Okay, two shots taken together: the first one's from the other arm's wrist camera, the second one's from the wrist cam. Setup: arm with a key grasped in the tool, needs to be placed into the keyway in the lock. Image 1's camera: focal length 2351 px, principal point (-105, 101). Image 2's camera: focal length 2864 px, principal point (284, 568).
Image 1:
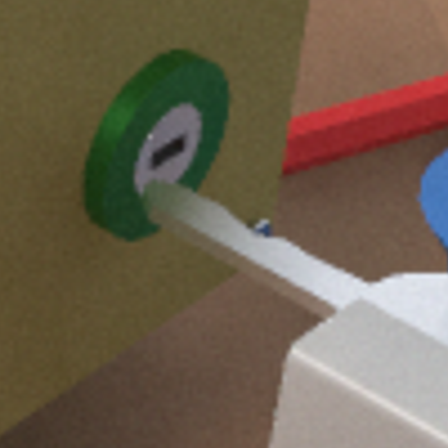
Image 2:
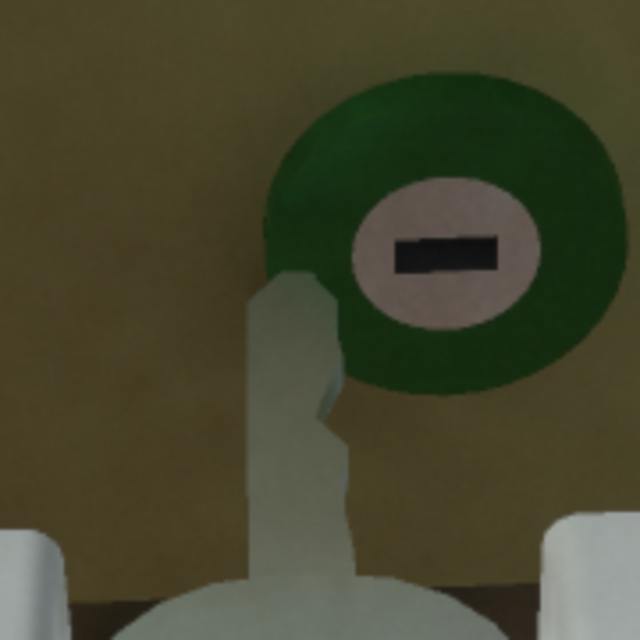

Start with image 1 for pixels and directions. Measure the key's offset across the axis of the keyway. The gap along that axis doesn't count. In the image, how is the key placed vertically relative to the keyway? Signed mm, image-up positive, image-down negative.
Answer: -5 mm
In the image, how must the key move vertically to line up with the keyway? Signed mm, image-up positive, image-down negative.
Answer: +5 mm
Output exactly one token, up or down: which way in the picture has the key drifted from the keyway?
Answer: down
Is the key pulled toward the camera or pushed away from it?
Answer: pulled
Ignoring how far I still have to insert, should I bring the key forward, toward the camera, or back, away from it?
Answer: I should bring it back.
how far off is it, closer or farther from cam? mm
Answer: closer, 8 mm
